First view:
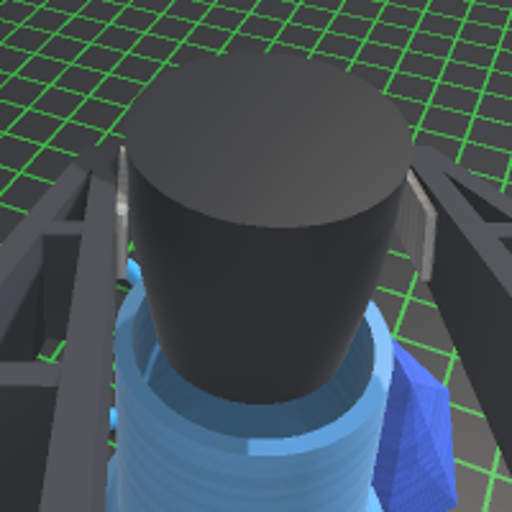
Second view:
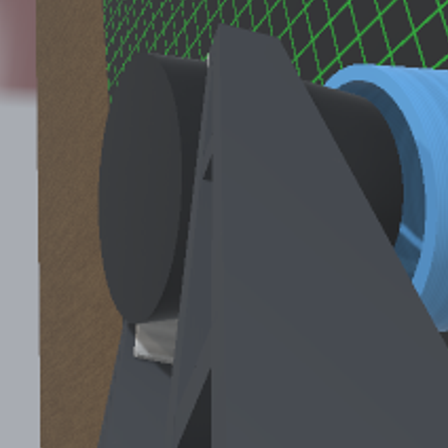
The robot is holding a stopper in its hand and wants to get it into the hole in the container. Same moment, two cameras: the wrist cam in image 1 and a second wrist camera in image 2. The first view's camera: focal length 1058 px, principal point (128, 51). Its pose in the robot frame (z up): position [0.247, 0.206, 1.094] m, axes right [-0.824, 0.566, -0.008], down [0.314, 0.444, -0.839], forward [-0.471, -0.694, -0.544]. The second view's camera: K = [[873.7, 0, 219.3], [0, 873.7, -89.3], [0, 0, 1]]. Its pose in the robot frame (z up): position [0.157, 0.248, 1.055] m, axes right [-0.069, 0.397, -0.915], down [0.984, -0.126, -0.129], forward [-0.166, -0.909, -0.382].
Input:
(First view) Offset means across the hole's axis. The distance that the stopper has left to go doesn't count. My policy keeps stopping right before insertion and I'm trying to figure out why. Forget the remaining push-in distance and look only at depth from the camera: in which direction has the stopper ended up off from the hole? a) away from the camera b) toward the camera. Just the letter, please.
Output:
a

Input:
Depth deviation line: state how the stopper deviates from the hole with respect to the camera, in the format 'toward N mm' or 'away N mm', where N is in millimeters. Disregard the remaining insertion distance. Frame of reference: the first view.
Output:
away 1.8 mm

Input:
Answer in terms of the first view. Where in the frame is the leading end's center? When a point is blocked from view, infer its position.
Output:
(251, 326)

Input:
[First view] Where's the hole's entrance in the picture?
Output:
(252, 337)

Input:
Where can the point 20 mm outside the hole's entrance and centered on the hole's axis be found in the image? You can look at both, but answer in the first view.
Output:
(260, 229)

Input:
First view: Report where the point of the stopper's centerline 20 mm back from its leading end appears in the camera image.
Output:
(259, 219)

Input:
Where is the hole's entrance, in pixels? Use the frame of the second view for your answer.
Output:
(357, 193)

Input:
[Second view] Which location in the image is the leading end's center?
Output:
(351, 184)

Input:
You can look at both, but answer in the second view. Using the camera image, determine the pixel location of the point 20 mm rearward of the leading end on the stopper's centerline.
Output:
(231, 183)

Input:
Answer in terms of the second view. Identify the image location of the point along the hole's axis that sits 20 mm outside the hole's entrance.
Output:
(236, 192)

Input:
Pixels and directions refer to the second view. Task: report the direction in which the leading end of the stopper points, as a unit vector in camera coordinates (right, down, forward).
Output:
[0.92, 0.13, 0.38]

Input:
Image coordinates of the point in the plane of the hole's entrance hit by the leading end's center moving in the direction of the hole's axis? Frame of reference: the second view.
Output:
(352, 184)

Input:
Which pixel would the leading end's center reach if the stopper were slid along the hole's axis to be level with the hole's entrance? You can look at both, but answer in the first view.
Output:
(251, 326)

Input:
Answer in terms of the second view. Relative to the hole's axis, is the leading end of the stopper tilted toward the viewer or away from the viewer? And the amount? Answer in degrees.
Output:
0°

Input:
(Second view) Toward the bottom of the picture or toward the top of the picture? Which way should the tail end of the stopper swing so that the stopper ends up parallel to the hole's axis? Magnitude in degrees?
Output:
0°
